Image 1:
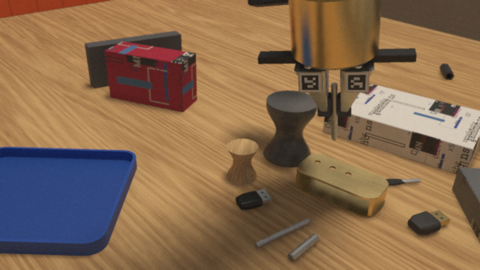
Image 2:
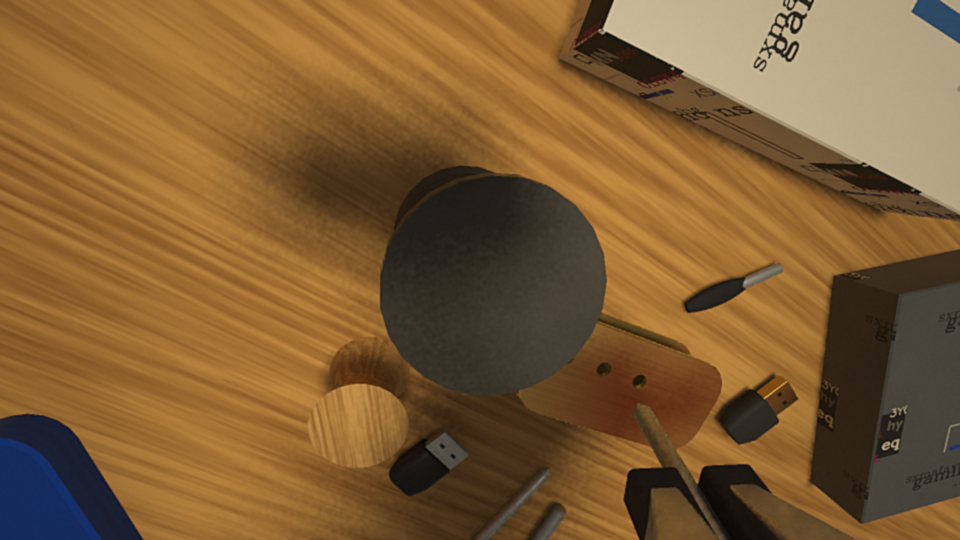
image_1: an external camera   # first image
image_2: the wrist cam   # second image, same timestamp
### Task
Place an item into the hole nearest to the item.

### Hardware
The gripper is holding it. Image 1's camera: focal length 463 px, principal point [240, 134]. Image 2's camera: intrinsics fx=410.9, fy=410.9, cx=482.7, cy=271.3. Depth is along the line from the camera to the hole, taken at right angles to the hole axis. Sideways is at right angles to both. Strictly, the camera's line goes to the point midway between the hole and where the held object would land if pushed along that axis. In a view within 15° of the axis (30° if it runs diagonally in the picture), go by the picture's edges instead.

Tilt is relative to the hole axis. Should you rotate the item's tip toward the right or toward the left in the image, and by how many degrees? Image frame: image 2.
Toward the left, 9°

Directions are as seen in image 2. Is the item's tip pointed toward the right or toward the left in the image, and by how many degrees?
Toward the right, 9°

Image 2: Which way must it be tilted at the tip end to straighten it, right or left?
left

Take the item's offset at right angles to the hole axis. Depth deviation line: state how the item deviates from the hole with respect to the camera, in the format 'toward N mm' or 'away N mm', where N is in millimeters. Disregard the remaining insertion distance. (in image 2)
toward 3.4 mm
